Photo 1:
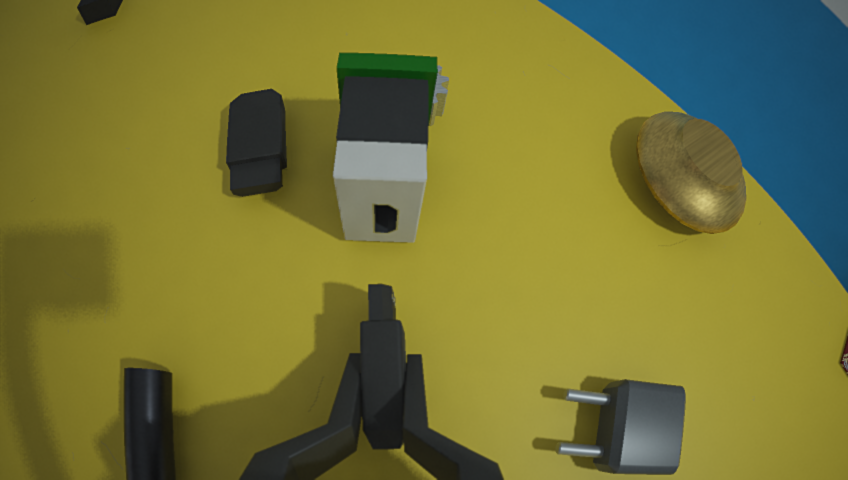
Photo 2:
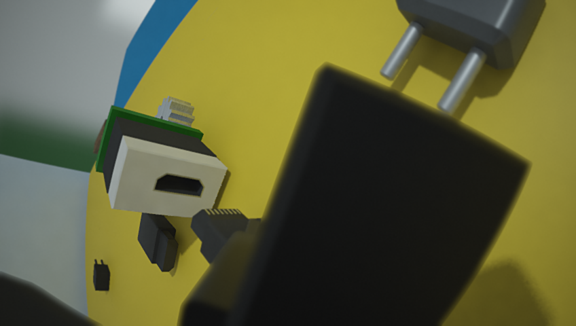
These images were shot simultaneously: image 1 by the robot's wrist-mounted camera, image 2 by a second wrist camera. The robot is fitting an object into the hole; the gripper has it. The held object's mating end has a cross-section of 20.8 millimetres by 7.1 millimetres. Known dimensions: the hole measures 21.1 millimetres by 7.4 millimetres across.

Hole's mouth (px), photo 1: (385, 219)
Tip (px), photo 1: (382, 292)
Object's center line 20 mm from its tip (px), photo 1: (384, 353)
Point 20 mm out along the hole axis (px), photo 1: (383, 277)
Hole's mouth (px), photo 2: (180, 185)
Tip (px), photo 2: (218, 217)
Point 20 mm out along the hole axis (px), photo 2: (198, 211)
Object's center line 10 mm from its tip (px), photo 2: (231, 231)
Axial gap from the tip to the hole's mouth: 22.8 mm
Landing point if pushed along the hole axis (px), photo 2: (195, 187)
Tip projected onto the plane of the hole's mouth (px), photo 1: (385, 228)

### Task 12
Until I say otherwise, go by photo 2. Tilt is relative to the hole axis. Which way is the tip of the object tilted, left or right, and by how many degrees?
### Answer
Left, 3 degrees

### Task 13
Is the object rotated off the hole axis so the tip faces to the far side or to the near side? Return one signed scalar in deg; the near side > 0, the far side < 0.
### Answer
-1

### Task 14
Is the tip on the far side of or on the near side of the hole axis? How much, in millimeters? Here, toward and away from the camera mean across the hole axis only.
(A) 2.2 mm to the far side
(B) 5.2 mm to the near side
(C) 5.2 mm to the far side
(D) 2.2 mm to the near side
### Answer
C

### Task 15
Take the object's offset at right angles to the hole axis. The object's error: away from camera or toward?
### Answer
Away from the camera.

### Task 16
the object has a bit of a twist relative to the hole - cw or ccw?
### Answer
ccw
